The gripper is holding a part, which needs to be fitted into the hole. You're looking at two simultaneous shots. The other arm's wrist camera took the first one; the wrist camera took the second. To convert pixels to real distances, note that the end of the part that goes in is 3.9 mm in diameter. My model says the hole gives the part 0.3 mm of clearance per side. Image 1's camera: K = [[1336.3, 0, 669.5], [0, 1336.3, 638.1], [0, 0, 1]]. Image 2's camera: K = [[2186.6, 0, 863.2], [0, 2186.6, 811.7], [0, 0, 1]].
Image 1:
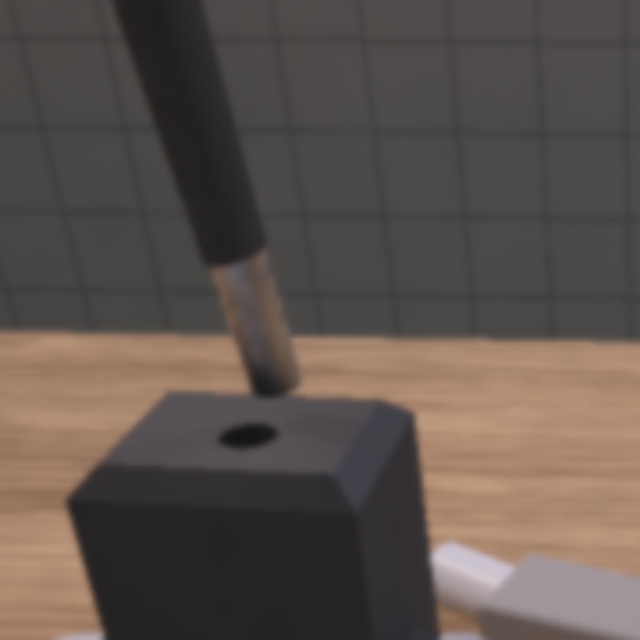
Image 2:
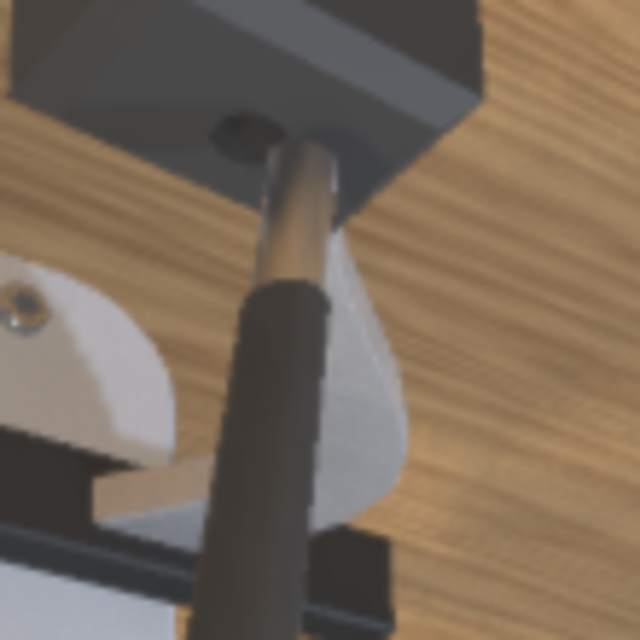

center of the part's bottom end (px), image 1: (277, 386)
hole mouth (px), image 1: (248, 436)
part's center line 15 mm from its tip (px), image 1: (215, 185)
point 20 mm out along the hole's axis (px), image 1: (194, 156)
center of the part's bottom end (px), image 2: (304, 161)
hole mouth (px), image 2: (250, 139)
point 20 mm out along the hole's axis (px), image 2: (253, 432)
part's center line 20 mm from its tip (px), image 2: (266, 453)
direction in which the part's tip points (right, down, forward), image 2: [-0.01, -0.91, 0.42]
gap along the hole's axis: 0.27 cm
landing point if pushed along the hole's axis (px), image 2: (303, 124)
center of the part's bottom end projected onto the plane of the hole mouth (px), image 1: (283, 419)
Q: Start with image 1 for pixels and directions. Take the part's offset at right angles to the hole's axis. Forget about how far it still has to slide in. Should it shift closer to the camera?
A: Yes
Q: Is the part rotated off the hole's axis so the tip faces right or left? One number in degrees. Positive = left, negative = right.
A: -7
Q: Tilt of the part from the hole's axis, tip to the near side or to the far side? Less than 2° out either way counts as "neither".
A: neither
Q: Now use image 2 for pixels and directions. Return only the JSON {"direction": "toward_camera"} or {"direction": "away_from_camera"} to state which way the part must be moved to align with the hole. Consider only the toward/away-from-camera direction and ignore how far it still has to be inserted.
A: {"direction": "away_from_camera"}
